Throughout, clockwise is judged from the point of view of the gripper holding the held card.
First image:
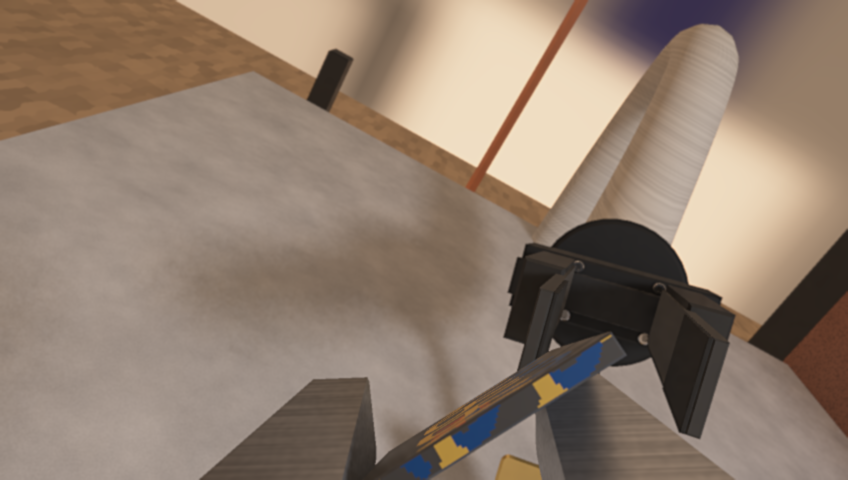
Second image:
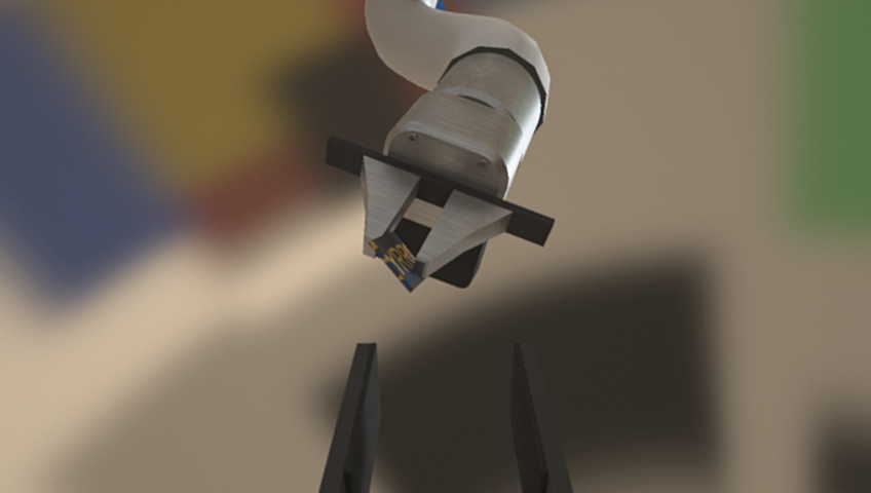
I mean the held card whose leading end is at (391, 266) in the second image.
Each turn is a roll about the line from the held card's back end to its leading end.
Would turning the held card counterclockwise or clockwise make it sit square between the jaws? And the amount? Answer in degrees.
29 degrees clockwise
